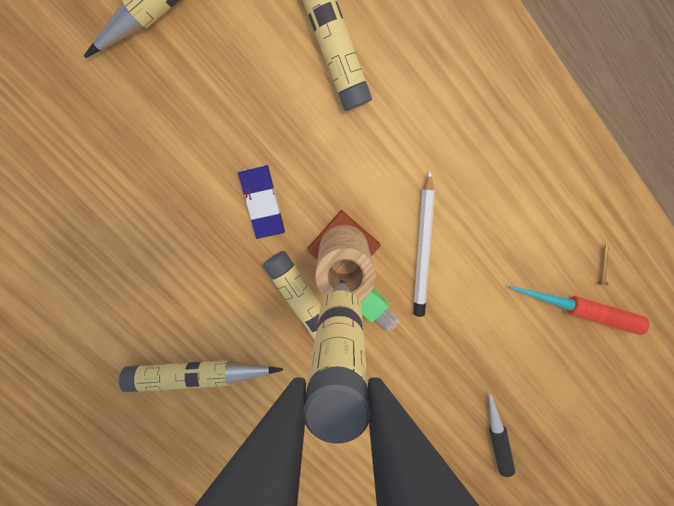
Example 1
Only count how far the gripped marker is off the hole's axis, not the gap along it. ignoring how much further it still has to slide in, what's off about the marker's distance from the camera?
it's too far

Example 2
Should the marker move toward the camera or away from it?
toward

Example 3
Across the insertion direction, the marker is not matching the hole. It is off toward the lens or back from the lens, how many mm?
Back from the lens, 1.1 mm.

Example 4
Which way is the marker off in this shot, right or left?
It's off to the left.

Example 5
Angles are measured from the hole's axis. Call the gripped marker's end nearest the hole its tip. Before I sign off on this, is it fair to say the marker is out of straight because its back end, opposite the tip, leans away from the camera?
No

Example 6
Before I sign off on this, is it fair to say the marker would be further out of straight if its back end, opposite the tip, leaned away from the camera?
No

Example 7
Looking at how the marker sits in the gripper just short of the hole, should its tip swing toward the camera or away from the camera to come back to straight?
Its tip should swing 2° toward the camera.
